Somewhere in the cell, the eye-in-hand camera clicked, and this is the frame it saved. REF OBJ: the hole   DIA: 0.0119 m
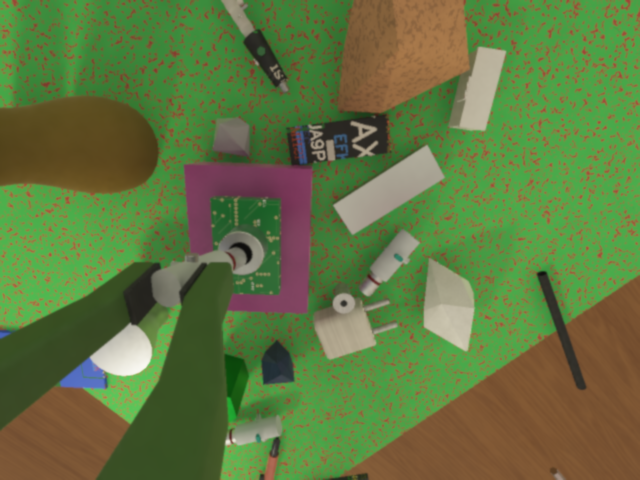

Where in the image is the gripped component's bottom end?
(237, 257)

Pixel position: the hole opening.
(240, 253)

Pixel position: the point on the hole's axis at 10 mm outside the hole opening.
(235, 260)

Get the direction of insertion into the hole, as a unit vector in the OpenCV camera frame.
[0.00, -0.28, 0.96]

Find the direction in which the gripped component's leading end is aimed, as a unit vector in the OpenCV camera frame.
[0.31, -0.18, 0.93]

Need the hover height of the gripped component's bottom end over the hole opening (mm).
2 mm

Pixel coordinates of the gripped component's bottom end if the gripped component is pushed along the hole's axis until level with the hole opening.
(238, 256)

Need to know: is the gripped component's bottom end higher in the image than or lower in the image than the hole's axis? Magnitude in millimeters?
Lower, 1 mm

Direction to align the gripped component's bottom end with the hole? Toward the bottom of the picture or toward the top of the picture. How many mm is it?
Up, 1 mm

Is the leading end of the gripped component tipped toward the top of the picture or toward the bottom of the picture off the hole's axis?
Down

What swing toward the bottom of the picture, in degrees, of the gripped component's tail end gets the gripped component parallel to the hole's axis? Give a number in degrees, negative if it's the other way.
5

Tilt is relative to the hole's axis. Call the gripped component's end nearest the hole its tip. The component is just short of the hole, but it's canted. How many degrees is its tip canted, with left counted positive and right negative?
-18°

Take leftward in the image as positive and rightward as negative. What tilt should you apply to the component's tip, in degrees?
18°

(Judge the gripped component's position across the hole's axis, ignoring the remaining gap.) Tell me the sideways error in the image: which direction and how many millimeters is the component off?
Left, 1 mm

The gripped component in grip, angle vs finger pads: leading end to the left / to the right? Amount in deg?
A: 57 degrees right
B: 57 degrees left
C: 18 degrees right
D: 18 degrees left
C
